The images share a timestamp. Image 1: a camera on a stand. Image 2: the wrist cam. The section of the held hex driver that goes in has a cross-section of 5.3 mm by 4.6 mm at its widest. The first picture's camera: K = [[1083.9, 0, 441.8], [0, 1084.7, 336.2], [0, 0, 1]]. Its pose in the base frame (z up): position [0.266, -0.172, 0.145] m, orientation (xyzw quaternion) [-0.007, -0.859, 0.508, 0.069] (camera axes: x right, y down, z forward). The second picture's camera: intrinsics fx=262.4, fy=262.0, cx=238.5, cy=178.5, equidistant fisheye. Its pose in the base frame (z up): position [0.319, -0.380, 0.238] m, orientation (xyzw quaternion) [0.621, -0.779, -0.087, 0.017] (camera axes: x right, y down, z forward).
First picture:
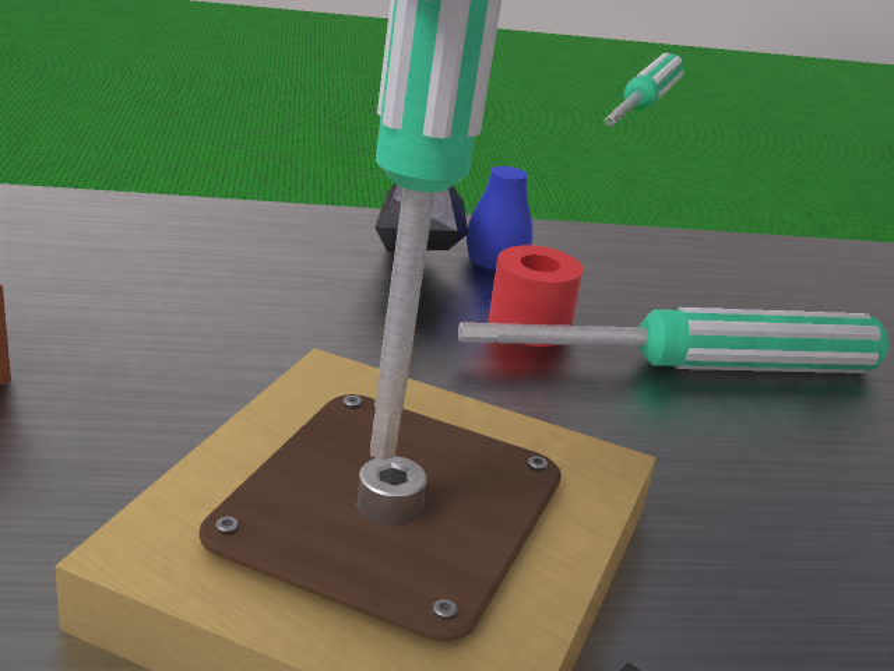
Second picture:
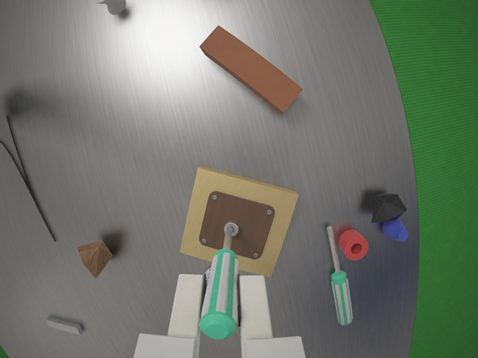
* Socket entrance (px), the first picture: (393, 474)
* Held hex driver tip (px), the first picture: (382, 453)
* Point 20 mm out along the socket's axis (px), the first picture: (403, 383)
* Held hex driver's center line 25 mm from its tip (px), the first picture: (399, 331)
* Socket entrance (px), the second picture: (231, 229)
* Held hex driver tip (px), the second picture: (229, 229)
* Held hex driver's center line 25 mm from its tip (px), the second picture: (227, 240)
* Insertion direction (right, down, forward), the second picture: [0.08, -0.16, 0.98]
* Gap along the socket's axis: 5 mm
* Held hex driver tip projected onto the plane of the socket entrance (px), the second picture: (229, 227)
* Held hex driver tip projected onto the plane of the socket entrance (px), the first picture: (380, 475)

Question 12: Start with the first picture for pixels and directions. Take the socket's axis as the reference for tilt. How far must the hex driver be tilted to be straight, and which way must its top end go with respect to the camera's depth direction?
4 degrees, top end toward the camera

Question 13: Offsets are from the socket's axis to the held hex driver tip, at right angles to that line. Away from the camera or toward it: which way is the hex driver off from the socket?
toward

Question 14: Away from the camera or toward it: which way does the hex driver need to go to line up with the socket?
away
